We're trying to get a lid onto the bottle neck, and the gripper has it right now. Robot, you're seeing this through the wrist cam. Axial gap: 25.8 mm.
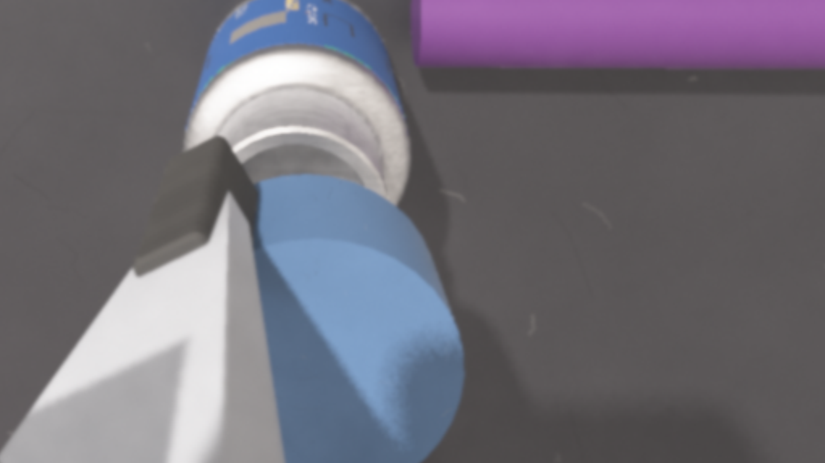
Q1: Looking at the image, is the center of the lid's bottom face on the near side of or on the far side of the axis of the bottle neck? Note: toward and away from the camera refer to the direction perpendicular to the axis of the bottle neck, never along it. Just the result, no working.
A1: near side

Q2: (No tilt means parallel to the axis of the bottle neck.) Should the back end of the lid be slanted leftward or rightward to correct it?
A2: It should be slanted leftward.

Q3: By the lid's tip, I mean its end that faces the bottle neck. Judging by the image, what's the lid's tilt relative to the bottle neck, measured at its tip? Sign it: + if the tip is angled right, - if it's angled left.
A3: -3.3°

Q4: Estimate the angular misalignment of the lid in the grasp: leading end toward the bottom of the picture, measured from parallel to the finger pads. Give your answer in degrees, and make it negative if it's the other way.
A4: -2.2

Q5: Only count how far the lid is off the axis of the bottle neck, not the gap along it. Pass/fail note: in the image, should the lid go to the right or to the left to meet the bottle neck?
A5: To the left

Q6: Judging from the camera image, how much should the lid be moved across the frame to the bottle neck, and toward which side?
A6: 1.2 mm toward the left
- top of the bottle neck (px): (295, 215)
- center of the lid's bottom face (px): (303, 296)
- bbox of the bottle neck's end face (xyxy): [206, 132, 385, 296]
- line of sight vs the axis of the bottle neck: 25.6 deg
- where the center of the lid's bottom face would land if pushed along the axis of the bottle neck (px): (303, 212)
